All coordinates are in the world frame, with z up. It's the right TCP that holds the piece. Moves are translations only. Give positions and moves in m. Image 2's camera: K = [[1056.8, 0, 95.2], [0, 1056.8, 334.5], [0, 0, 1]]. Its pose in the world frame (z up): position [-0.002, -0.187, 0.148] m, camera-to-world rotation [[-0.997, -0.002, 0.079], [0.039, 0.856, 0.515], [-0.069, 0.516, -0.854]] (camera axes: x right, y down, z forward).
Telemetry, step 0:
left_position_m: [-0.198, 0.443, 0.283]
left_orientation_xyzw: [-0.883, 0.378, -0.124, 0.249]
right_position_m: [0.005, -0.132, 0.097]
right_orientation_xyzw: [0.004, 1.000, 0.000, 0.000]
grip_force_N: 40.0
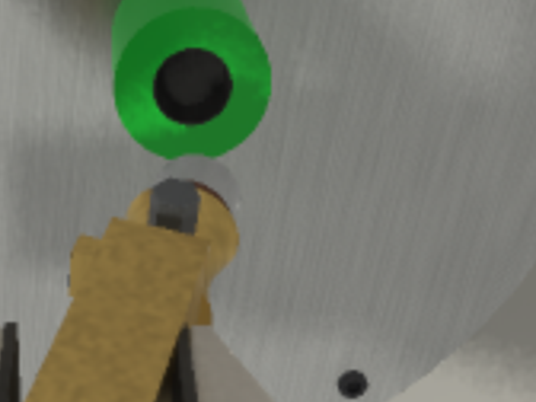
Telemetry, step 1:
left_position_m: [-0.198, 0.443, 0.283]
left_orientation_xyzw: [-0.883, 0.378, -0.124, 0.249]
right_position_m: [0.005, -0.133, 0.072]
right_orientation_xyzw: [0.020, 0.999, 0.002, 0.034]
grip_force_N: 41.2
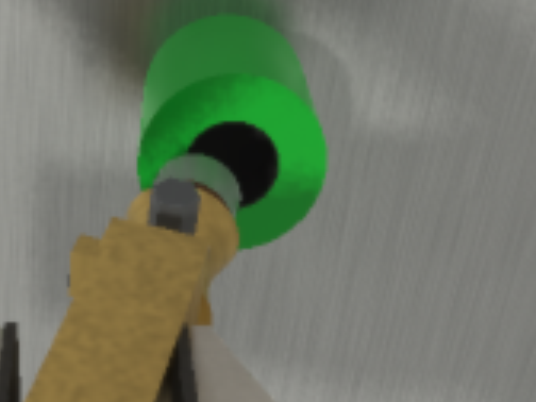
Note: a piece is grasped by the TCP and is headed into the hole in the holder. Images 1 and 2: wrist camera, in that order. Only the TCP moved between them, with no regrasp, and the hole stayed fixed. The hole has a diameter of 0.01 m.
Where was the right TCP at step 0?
[0.005, -0.132, 0.097]
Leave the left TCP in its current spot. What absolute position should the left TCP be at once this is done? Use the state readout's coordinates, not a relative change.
[-0.198, 0.443, 0.283]
